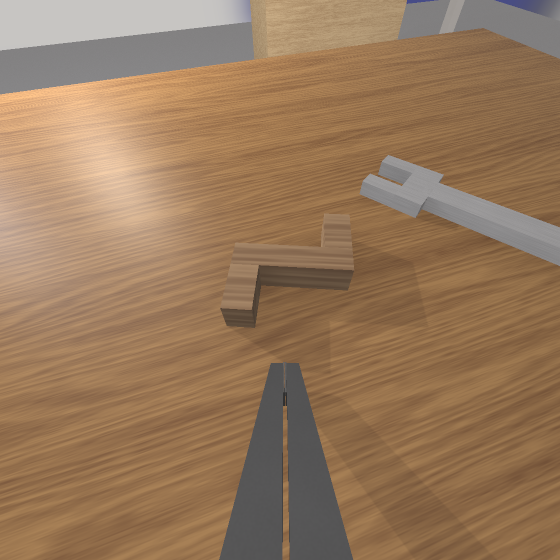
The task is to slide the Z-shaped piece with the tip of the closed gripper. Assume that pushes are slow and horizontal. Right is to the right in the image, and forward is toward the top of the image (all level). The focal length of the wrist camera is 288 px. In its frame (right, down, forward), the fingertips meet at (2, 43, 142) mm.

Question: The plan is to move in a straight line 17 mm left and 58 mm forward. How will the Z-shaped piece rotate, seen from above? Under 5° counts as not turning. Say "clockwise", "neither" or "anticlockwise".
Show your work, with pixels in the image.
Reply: The push goes from (284, 367) to (255, 273).
In the image, it goes mostly up.
The center of mass is at (292, 266).
The push's line passes left of the center of mass.
Pushing up, left of the center of mass, turns it clockwise.
Answer: clockwise
